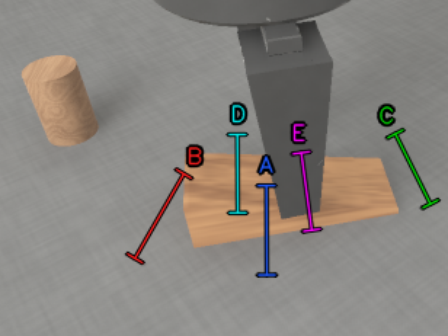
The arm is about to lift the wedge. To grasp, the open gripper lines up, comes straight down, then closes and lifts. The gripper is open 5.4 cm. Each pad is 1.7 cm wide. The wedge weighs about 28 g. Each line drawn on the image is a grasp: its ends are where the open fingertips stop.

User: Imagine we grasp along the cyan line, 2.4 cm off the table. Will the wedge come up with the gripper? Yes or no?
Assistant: No
